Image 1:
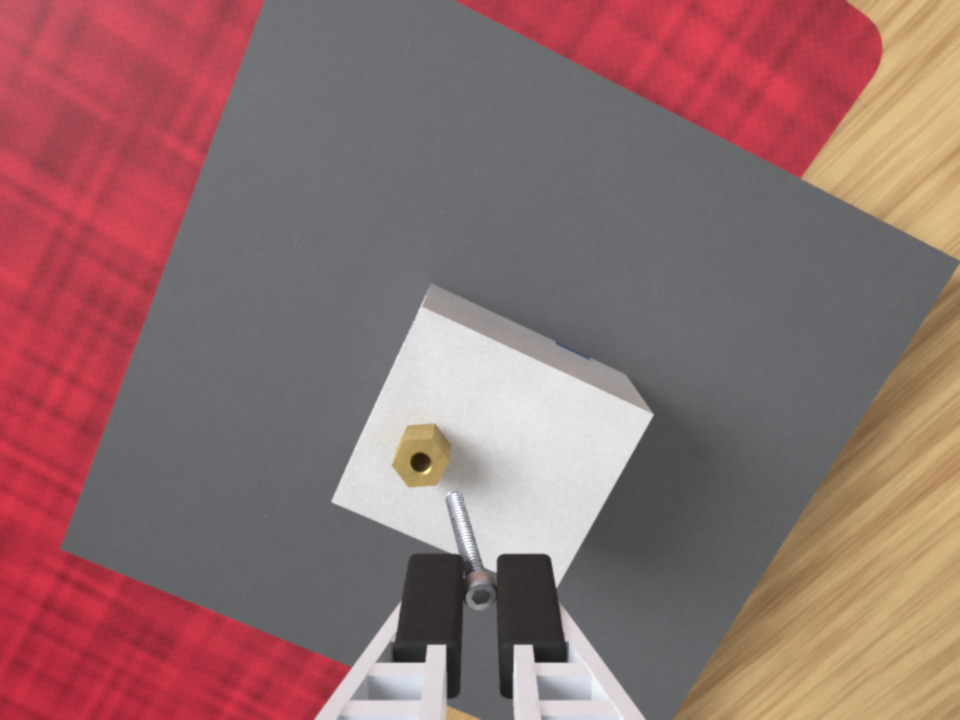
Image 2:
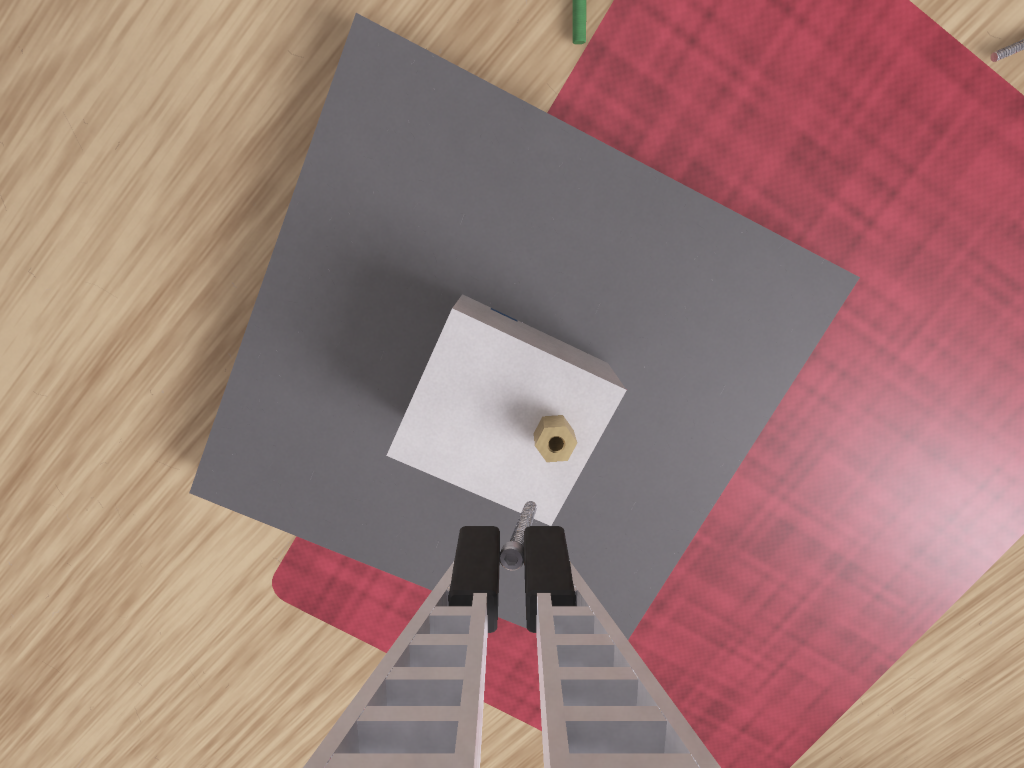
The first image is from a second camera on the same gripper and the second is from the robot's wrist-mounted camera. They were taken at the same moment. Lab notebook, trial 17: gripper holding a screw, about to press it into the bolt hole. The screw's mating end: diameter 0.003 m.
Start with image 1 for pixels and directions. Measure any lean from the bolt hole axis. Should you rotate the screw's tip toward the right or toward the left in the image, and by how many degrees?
Toward the right, 11°
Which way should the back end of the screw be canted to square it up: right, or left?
It should be canted left.
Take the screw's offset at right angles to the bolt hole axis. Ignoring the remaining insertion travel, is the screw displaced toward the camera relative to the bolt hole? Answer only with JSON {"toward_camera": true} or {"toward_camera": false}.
{"toward_camera": true}
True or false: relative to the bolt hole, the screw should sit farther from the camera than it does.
True
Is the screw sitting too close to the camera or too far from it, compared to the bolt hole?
Too close
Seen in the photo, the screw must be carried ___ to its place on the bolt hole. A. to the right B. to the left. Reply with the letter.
B
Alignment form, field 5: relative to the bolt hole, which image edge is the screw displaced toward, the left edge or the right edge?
Right edge
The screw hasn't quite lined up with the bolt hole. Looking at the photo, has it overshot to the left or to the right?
It has overshot to the right.
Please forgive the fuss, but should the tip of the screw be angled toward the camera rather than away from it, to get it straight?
No
